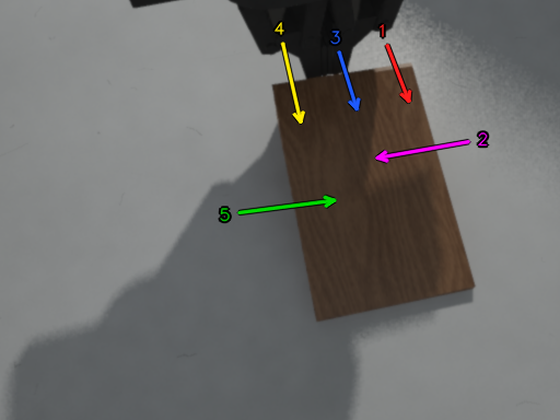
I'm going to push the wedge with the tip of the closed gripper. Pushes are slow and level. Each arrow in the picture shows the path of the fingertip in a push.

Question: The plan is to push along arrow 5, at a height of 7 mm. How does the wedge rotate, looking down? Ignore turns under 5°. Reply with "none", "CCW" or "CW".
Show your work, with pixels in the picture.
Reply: The push goes from (239, 212) to (334, 200).
In the picture, it goes mostly right.
The center of mass is at (359, 161).
The push's line passes below the center of mass.
Pushing right, below the center of mass, turns it counterclockwise.
Answer: CCW
